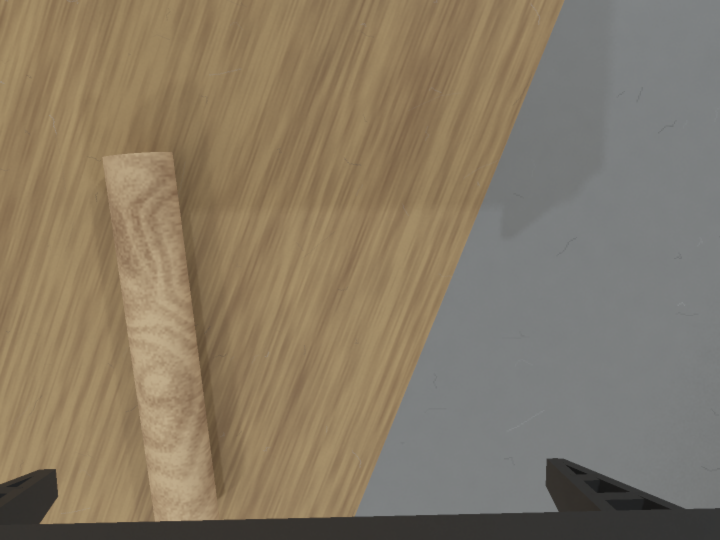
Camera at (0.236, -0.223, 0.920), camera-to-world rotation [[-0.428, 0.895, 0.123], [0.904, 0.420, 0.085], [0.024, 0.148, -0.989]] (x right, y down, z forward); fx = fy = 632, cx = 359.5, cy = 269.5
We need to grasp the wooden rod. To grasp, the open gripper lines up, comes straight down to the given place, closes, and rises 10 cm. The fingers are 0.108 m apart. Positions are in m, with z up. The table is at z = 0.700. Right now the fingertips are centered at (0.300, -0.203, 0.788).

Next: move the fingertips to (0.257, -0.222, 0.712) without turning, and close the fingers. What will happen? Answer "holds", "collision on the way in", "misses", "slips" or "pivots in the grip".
collision on the way in
